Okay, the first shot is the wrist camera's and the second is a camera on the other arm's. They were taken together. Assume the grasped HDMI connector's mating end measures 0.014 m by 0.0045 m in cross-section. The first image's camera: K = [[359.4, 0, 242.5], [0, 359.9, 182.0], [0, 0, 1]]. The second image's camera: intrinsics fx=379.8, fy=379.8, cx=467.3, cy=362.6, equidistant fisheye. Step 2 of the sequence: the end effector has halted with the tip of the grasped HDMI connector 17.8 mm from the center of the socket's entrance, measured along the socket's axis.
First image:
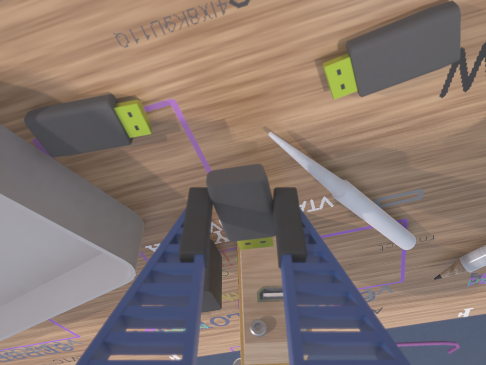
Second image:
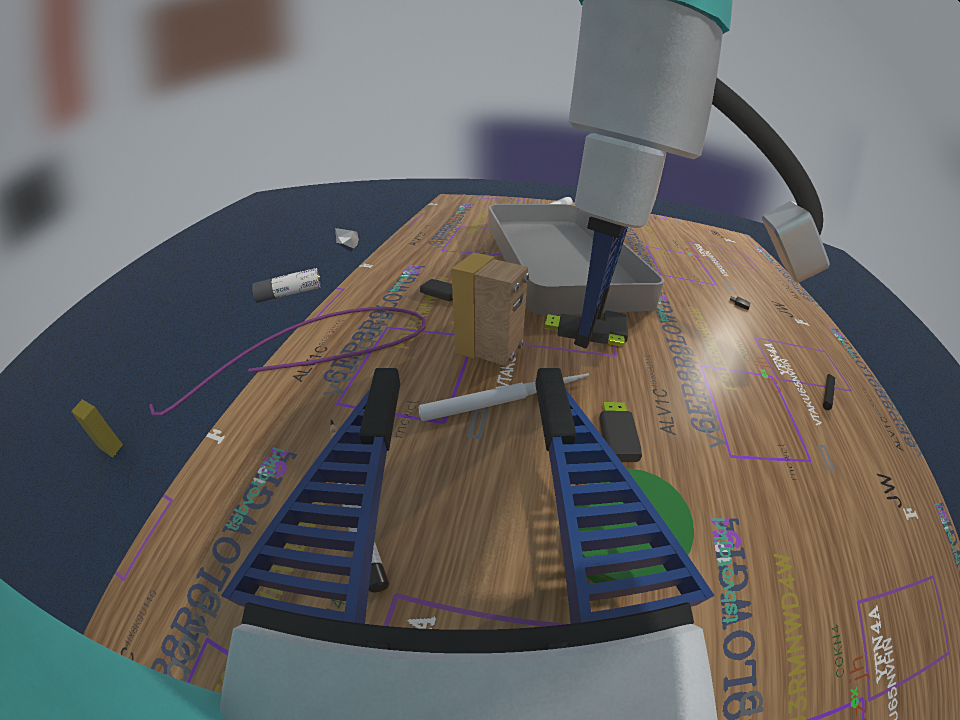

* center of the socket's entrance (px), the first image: [276, 293]
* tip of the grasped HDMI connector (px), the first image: [257, 243]
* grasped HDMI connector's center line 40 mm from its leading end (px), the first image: [236, 179]
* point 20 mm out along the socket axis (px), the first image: [280, 269]
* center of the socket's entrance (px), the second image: [518, 303]
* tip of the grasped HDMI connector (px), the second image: [546, 322]
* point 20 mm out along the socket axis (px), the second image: [547, 311]
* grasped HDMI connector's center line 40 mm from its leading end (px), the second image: [605, 332]
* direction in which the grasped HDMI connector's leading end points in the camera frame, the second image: [-0.95, -0.17, 0.25]
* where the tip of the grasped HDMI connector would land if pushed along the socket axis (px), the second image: [521, 315]
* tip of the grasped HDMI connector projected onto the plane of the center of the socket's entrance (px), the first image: [255, 266]
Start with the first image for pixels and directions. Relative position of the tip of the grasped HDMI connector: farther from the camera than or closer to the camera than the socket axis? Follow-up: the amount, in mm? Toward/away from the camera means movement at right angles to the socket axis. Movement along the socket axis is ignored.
farther, 12 mm
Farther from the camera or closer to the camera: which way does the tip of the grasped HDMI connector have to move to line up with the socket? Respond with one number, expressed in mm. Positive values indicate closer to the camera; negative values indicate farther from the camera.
12
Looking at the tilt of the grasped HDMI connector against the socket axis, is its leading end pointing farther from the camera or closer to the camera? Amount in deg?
farther, 2°
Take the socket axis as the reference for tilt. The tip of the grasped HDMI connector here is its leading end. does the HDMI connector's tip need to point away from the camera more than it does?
no
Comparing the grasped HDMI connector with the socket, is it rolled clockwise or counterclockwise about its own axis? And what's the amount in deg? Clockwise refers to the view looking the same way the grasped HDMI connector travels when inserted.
clockwise, 2°
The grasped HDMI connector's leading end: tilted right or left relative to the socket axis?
right
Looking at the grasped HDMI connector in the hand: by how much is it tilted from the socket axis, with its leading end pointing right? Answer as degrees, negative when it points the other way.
12
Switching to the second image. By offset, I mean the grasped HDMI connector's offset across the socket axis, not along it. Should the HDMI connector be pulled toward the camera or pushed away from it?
pulled
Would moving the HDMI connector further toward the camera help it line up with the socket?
Yes
